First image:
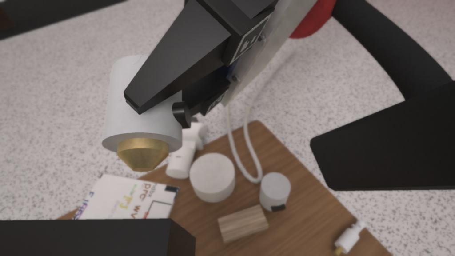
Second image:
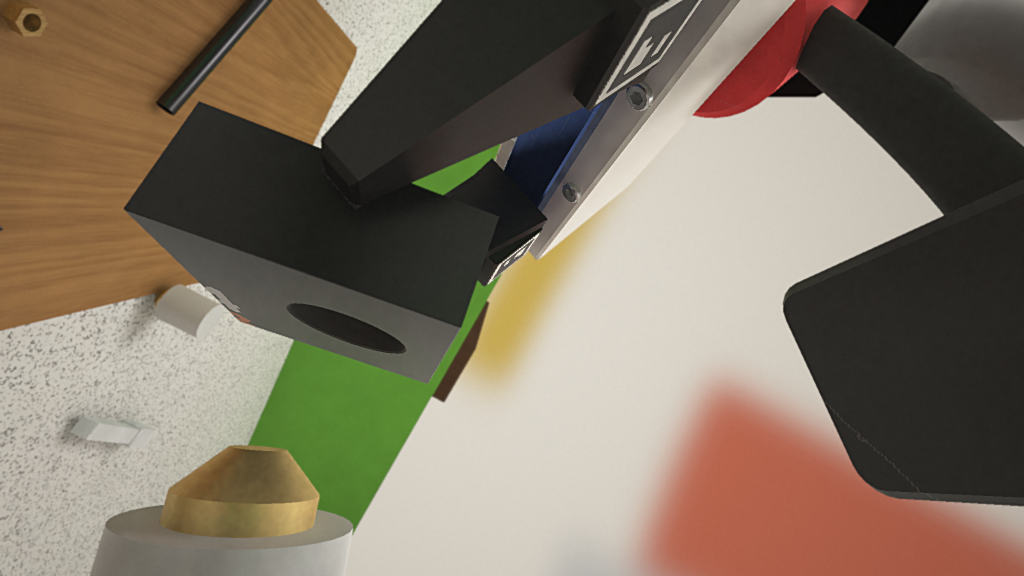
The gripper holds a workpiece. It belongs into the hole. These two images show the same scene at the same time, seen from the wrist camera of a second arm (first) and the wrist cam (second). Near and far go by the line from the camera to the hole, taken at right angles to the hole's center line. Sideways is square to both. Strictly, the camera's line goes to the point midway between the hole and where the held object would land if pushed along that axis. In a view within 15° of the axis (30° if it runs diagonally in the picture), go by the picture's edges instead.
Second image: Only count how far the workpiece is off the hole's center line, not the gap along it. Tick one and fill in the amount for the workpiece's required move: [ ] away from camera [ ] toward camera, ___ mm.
Away from camera, 4 mm

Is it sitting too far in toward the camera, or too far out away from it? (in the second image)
Too far in toward the camera

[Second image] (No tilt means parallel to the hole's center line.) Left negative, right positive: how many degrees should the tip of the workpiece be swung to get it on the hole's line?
12°

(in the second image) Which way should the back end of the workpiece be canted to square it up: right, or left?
It should be canted left.

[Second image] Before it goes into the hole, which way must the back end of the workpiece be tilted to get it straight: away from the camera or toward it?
The back end must be tilted 3° toward the camera.

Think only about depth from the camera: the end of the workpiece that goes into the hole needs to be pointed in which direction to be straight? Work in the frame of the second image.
Away from the camera

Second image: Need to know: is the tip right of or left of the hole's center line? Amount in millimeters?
Left, 4 mm

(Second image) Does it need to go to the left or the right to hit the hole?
right

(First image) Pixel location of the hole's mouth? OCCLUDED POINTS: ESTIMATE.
(107, 229)

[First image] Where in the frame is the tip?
(143, 169)

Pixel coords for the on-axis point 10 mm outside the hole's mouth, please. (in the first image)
(116, 194)

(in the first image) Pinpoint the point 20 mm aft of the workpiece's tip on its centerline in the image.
(145, 118)

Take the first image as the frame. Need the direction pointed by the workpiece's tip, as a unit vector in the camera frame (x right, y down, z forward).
[0.09, 0.93, -0.37]

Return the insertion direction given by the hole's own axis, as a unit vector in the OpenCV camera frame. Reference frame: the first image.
[0.01, 0.84, -0.54]

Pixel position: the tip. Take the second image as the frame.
(258, 448)

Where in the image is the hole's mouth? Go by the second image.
(347, 330)

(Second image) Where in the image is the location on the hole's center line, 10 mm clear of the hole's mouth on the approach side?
(320, 392)

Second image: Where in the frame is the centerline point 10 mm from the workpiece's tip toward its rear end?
(238, 531)

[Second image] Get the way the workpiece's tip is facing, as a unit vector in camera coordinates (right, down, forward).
[0.10, -0.95, 0.28]

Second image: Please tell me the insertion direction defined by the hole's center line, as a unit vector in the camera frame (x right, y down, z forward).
[0.27, -0.88, 0.38]

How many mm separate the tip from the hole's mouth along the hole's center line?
19 mm

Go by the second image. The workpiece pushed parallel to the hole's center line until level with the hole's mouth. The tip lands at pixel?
(321, 313)

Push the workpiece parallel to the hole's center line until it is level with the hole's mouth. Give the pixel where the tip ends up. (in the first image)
(129, 230)
